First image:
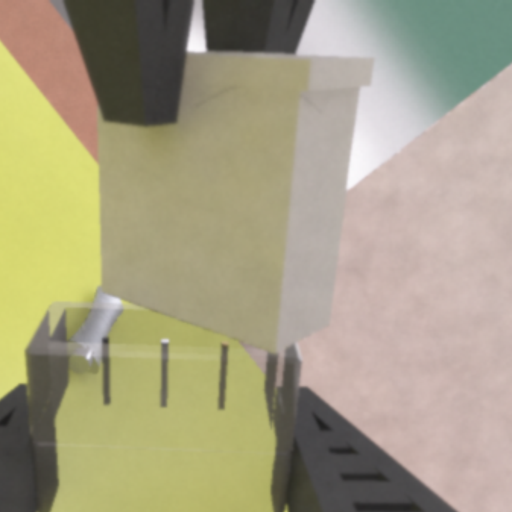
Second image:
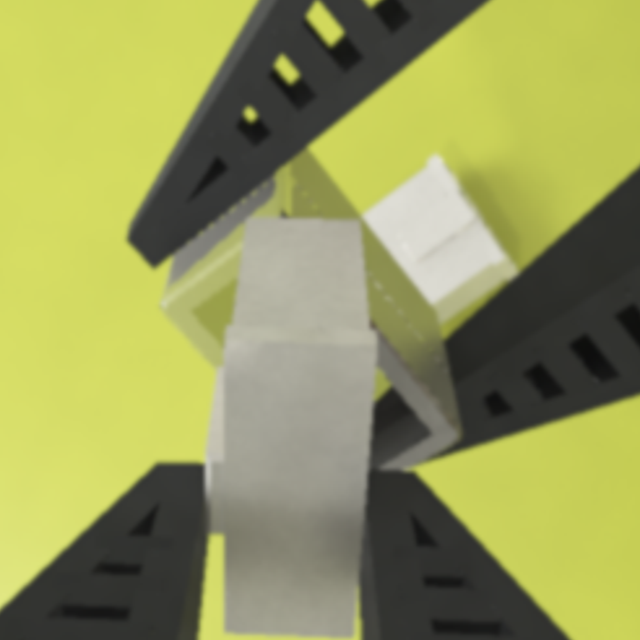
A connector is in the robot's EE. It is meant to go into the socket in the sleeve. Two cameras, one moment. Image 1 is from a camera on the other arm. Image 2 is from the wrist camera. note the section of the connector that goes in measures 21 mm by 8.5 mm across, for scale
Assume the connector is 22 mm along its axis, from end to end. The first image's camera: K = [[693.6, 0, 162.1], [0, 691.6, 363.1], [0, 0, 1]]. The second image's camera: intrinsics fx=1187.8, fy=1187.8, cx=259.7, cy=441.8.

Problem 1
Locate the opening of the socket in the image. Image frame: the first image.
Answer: (165, 326)
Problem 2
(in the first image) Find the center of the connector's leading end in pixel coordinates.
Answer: (209, 310)
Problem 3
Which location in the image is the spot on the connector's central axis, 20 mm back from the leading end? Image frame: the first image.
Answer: (219, 85)
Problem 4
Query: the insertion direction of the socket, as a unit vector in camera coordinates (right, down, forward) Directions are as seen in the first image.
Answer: [-0.01, 0.90, 0.43]
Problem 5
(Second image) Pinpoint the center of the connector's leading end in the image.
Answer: (298, 342)
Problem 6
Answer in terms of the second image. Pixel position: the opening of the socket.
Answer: (315, 374)
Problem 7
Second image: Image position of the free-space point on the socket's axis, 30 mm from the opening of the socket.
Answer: (315, 604)
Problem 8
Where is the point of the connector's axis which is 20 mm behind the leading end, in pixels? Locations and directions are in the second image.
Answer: (294, 480)
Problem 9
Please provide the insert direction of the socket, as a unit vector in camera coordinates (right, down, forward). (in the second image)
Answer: [0.04, -0.52, 0.85]
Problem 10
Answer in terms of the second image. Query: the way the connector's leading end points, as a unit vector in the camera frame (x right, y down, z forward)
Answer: [0.04, -0.52, 0.85]
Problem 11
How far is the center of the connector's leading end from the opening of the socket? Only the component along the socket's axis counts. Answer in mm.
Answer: 2.5 mm
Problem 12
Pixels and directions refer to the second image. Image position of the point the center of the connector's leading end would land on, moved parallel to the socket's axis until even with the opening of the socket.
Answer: (298, 328)
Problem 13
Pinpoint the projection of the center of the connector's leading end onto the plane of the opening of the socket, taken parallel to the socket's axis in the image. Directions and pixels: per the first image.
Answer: (208, 334)
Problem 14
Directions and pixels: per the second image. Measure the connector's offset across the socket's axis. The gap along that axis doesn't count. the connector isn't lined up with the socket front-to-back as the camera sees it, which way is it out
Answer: forward, toward the camera
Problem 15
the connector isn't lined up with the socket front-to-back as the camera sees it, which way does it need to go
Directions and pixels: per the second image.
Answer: back, away from the camera
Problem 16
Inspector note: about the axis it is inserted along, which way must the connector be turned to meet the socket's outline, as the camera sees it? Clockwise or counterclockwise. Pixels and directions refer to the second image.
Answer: counterclockwise
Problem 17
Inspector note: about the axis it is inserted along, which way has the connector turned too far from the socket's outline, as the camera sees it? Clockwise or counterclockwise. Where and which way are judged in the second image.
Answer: clockwise
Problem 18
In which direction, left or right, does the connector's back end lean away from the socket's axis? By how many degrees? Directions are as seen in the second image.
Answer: 0 deg
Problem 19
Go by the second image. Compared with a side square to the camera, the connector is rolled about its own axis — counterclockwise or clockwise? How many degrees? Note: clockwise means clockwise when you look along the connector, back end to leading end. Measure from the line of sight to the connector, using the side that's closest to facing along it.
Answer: Clockwise, 1 deg
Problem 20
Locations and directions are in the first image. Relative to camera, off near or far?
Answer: Near
